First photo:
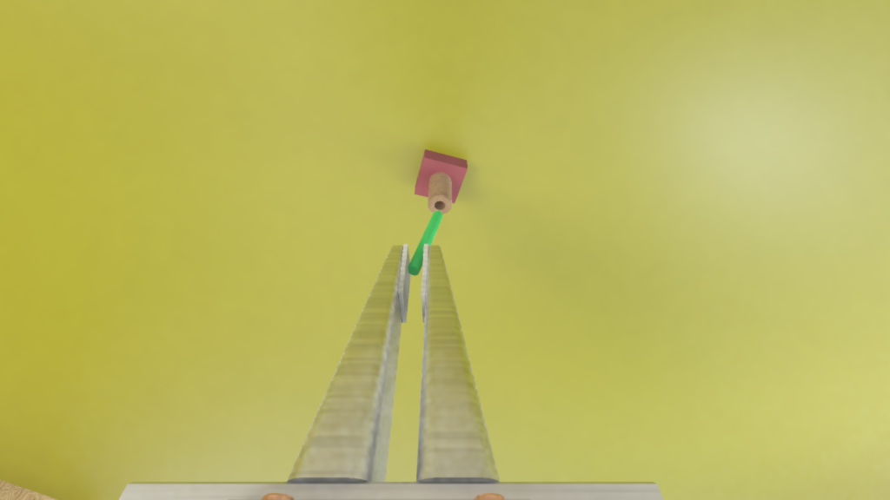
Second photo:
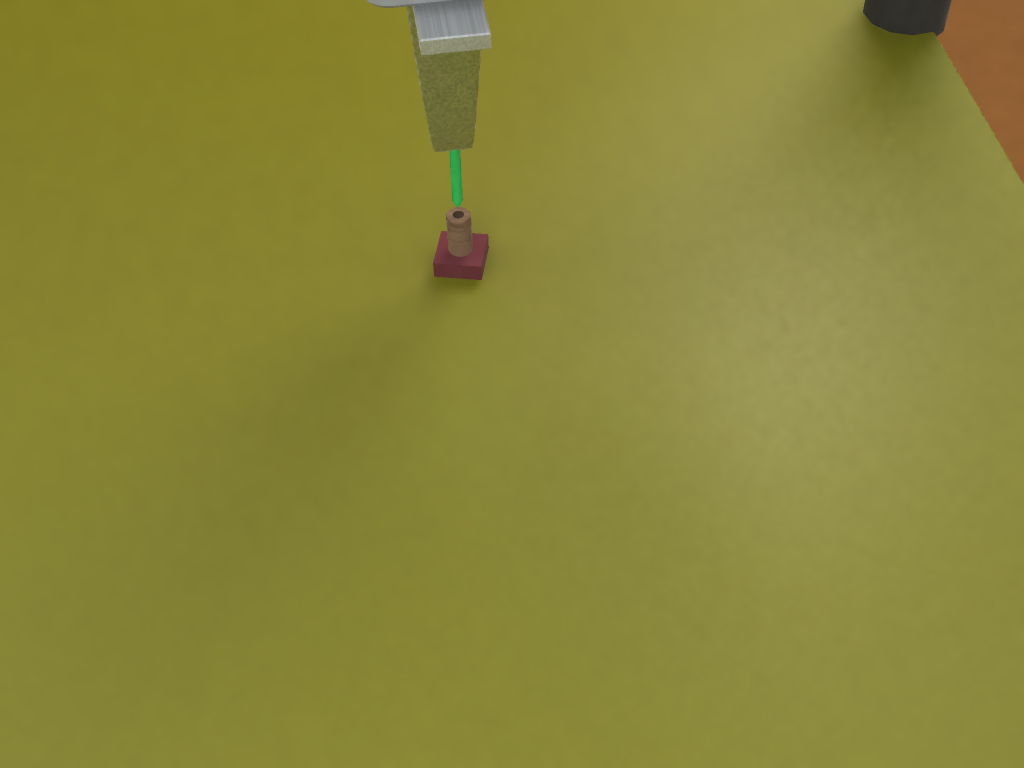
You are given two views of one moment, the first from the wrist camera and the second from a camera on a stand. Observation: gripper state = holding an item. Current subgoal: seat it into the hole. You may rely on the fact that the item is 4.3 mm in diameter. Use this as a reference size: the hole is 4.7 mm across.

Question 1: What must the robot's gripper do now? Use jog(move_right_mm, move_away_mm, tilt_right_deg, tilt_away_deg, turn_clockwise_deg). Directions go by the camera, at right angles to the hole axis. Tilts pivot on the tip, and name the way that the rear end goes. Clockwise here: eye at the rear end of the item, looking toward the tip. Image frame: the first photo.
jog(0.1, 0.0, 14, 2, 0)
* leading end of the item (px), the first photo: (439, 211)
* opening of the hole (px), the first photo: (439, 205)
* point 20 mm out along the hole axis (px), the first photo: (439, 236)
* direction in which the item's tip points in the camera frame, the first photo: [0.24, -0.64, 0.73]
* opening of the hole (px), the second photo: (458, 214)
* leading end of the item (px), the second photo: (457, 206)
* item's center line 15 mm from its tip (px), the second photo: (455, 171)
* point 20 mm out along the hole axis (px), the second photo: (455, 175)
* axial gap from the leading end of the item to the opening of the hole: 0.0042 m
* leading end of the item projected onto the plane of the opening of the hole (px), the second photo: (458, 214)
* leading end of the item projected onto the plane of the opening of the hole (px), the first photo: (439, 205)
